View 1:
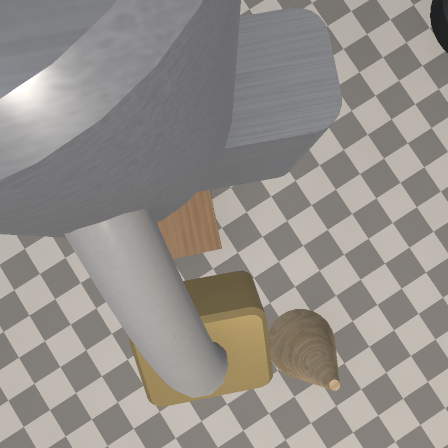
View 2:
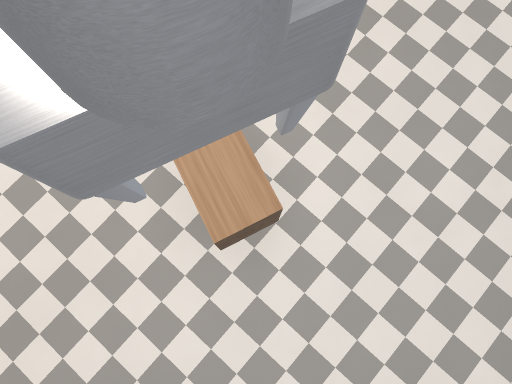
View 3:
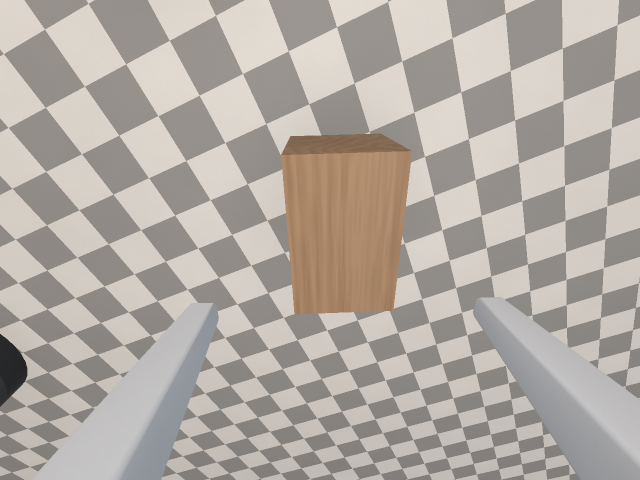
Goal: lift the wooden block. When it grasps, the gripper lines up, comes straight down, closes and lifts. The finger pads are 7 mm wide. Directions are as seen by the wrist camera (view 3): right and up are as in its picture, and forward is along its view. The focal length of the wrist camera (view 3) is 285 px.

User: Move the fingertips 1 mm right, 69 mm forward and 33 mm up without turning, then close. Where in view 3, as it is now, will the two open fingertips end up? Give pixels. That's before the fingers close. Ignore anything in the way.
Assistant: (264, 217) and (407, 215)

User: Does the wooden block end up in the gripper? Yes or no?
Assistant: Yes

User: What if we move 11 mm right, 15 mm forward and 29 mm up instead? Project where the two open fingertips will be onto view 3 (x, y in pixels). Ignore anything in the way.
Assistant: (264, 215) and (482, 212)
